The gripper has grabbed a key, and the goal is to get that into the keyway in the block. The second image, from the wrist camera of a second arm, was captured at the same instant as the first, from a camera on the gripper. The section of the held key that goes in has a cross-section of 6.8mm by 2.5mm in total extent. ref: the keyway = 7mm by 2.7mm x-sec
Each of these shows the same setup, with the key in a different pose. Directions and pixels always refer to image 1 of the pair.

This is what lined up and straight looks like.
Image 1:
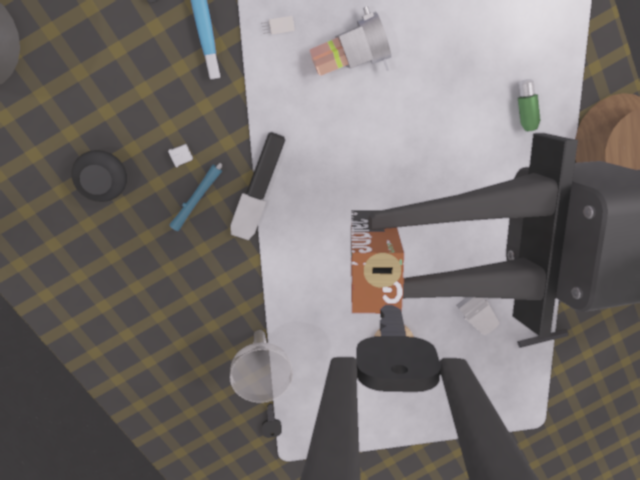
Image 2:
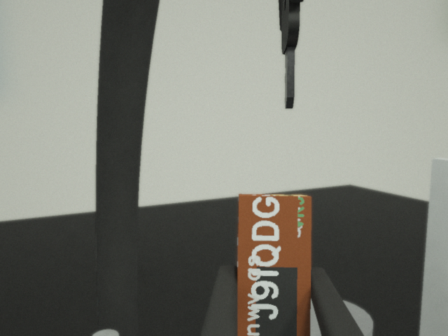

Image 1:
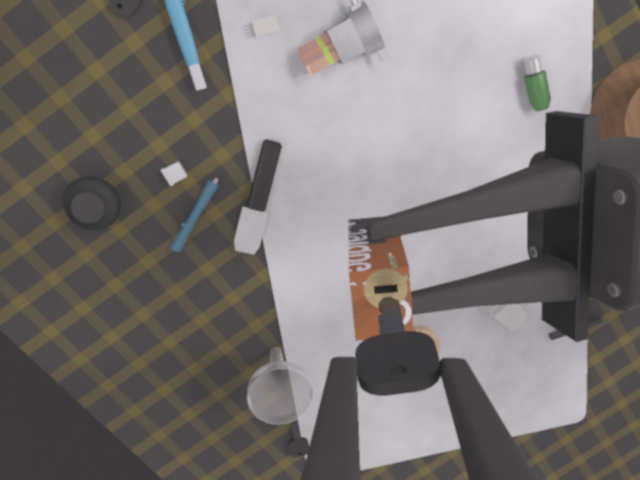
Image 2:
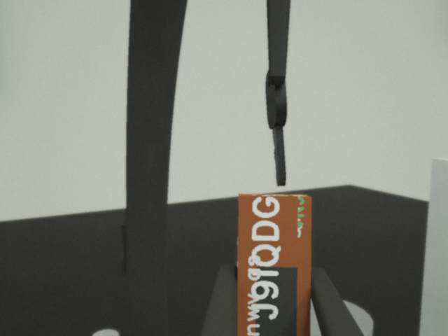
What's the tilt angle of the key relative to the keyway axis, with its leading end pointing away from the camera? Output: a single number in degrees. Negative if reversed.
-5
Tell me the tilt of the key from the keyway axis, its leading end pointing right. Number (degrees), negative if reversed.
0
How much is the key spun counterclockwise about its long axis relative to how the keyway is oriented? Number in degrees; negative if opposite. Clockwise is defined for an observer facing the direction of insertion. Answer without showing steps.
4
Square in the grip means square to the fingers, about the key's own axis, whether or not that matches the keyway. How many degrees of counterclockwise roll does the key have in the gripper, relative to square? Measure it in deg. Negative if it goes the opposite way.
9
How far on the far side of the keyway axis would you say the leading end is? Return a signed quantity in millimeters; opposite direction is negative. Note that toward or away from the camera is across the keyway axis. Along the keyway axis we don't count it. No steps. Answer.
2.3
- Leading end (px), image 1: (387,300)
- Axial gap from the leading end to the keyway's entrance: 3.0 mm

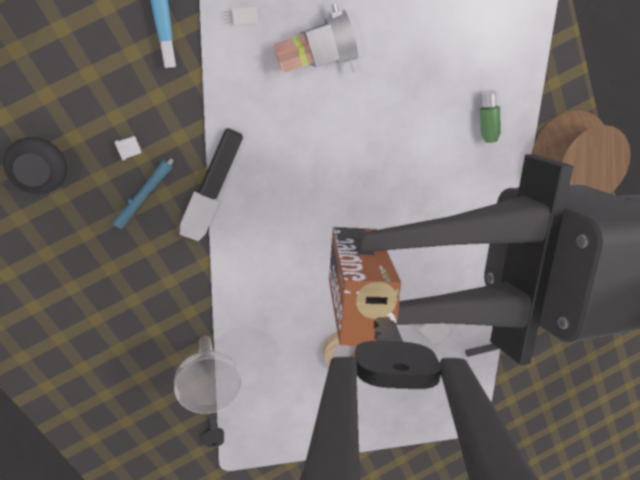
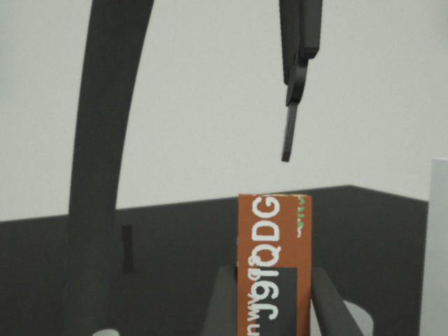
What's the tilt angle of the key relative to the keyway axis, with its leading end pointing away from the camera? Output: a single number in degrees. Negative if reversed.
8
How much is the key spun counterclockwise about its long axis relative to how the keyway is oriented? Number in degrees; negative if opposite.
0
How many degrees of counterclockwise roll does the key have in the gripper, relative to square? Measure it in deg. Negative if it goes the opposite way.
-3
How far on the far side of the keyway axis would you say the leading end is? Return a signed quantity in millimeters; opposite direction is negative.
1.1
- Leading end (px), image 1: (381,321)
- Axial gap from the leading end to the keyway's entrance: 11.3 mm

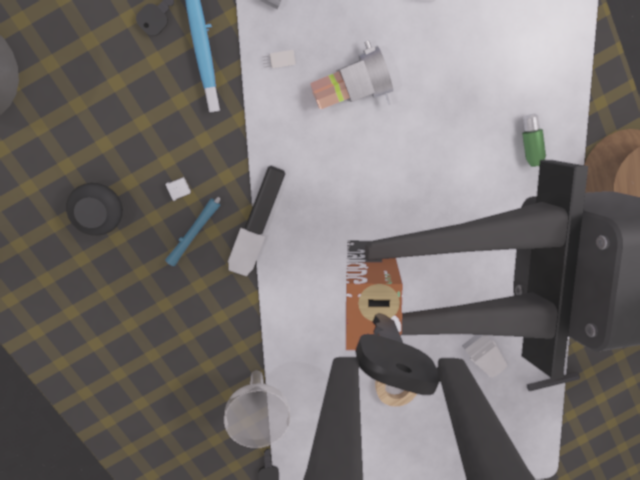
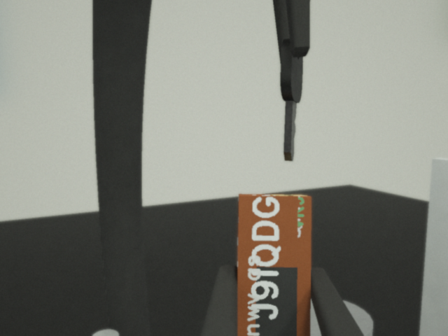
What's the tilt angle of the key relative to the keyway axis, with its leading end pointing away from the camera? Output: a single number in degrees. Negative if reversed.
0
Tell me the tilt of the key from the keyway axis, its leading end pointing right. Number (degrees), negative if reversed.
-5
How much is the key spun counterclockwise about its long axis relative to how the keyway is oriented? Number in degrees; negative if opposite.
-19
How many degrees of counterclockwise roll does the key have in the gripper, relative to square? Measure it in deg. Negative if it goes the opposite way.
-19
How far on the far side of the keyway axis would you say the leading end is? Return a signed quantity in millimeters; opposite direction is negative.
-0.1
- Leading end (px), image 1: (380,317)
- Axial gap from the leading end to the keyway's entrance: 11.5 mm

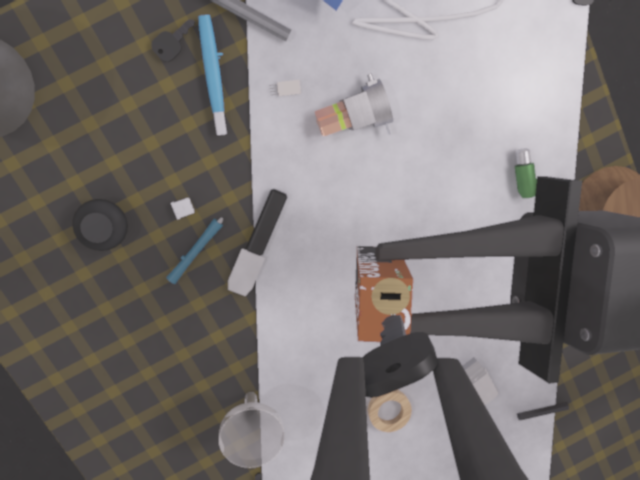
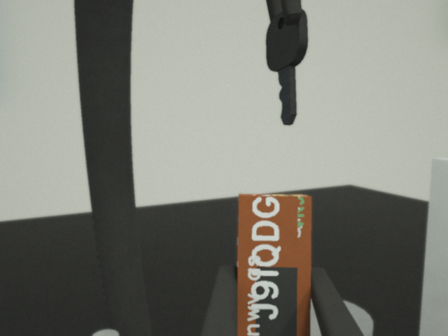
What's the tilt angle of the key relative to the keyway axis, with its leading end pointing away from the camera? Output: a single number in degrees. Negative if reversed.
-1
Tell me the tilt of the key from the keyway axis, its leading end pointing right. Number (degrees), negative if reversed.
3
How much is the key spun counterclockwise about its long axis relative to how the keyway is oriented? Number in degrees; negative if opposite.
28
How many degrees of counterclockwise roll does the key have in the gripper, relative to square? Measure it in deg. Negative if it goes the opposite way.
26
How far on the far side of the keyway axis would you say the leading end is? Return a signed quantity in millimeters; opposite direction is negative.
-0.5
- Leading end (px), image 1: (391,319)
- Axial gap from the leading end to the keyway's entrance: 24.0 mm

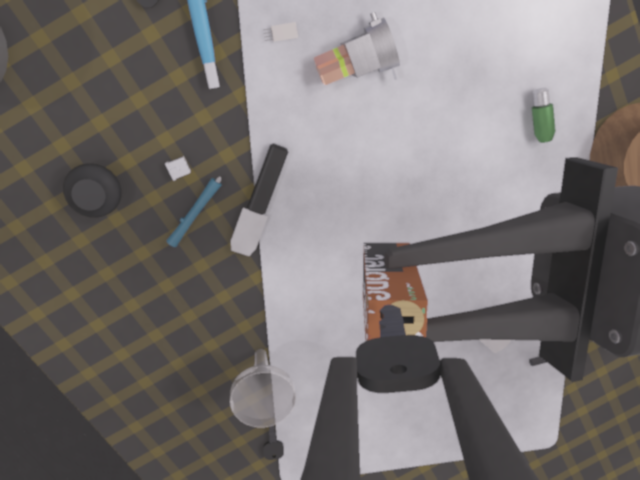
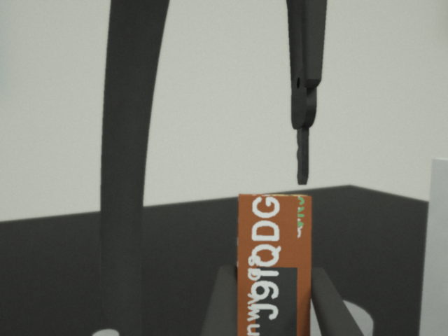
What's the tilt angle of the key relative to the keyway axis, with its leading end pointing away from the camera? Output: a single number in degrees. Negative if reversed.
0
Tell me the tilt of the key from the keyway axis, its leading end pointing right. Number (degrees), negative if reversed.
0
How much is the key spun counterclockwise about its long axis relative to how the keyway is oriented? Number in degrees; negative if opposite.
7
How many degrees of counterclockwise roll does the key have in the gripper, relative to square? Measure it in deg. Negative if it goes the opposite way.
7
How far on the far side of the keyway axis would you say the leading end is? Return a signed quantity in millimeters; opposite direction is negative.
-6.3
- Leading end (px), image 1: (388,308)
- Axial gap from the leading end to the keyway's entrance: 3.5 mm
